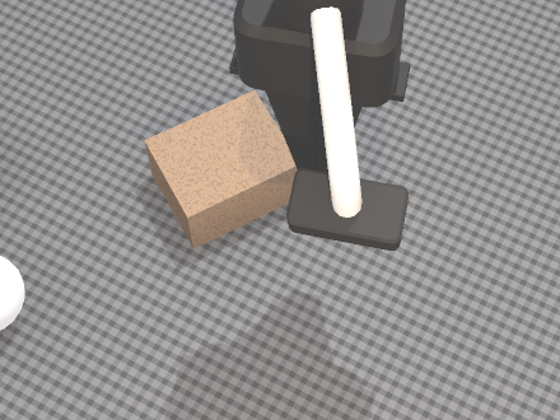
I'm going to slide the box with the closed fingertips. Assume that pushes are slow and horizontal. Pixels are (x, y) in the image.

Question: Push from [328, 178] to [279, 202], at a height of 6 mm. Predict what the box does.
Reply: It slides, and turns clockwise by about 25° (seen from above).
